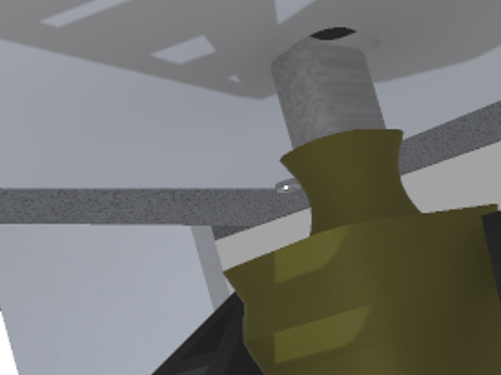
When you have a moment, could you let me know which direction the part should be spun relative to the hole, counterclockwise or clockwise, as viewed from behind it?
Clockwise
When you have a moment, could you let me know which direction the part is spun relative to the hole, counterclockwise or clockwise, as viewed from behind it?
Counterclockwise
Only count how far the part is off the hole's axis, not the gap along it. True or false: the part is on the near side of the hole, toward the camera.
False
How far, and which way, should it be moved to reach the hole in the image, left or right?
3 mm right
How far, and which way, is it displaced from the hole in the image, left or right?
3 mm left
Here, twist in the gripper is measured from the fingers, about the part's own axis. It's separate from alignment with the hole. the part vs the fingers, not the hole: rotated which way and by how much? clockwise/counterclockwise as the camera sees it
counterclockwise, 30°
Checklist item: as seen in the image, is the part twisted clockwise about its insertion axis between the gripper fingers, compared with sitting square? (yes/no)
No
